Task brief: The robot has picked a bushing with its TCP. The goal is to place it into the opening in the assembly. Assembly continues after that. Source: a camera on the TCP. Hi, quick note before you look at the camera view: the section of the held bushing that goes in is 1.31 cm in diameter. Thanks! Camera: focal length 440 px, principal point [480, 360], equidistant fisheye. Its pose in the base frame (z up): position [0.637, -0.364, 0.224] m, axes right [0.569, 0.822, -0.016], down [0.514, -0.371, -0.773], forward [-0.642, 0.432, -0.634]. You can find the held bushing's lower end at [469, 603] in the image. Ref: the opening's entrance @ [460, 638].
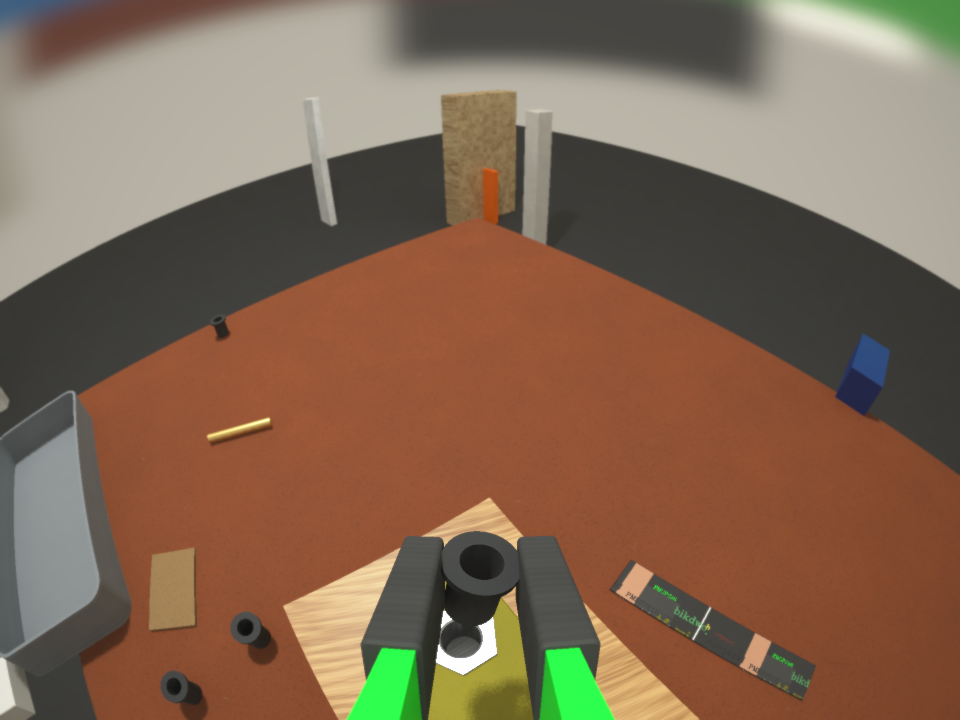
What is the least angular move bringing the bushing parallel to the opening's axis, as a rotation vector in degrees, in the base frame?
[15, 4, 0]
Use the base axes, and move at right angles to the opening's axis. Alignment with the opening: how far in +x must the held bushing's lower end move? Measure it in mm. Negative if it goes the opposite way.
-6
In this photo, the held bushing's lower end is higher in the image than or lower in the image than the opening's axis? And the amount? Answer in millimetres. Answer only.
lower, 3 mm
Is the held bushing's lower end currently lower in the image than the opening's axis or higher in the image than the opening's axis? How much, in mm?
lower, 3 mm
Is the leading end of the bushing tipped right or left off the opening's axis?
left
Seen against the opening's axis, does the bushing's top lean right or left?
right
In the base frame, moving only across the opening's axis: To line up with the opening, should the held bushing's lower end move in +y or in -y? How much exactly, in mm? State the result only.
-y, 2 mm
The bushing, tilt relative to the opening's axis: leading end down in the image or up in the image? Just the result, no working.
down
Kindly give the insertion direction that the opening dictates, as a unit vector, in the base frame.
[0.00, 0.00, -1.00]
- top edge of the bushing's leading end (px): [469, 582]
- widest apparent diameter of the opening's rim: 41 px
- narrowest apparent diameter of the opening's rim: 37 px
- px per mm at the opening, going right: 2.9
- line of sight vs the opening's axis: 15°
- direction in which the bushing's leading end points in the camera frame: [-0.16, 0.88, 0.45]
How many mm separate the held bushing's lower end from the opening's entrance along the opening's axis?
Can't tell exactly from nearly end-on: probably 41 to 58 mm. A side view would help.
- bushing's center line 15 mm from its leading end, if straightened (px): [467, 581]
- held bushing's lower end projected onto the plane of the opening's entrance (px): [475, 647]
